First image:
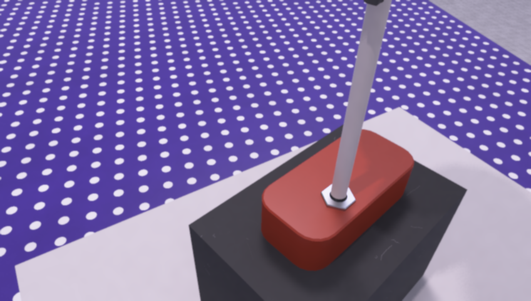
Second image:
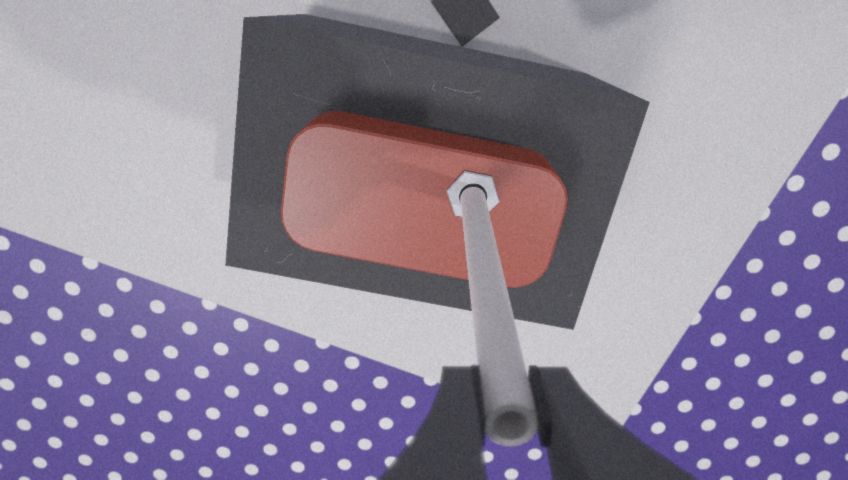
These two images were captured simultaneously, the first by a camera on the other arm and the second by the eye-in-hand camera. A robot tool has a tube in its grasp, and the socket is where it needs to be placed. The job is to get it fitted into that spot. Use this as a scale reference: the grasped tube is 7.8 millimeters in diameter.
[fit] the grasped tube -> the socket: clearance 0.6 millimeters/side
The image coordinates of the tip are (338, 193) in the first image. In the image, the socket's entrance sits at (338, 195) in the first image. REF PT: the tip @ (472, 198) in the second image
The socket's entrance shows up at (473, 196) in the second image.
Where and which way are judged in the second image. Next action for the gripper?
It's lined up and straight, so push it straight in.
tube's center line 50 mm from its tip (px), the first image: (356, 108)
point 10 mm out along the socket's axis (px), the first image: (341, 181)
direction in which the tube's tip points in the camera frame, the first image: [-0.03, 0.76, 0.65]
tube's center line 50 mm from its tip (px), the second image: (484, 264)
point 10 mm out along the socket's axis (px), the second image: (474, 207)
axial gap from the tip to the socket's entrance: 1.4 mm
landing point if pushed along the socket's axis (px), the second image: (472, 197)
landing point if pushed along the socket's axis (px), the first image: (338, 195)
